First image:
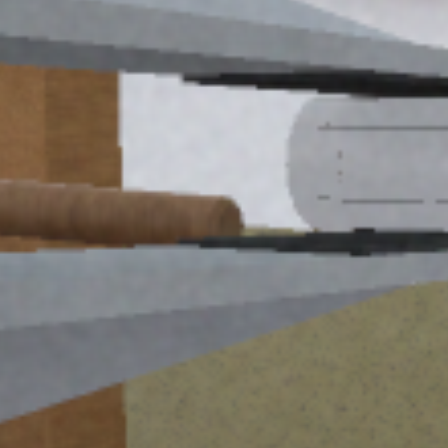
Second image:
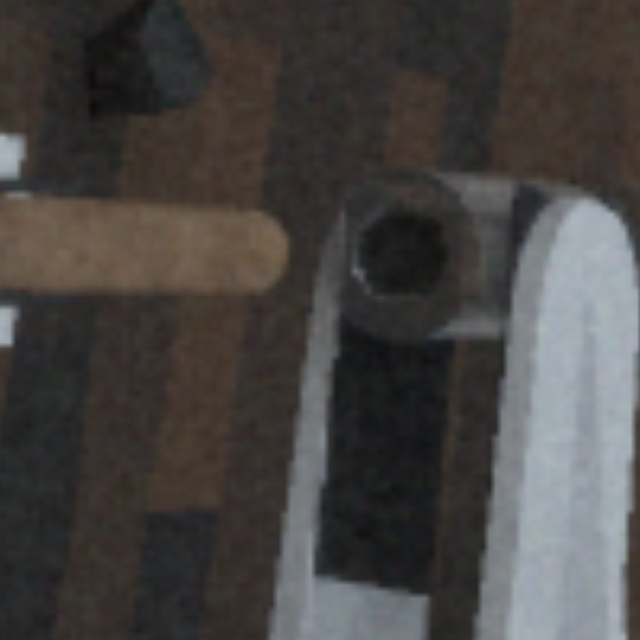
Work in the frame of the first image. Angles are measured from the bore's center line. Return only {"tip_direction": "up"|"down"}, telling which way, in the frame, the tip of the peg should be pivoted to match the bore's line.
{"tip_direction": "up"}
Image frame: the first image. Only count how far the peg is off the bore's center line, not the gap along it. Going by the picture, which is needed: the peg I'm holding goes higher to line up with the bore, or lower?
higher
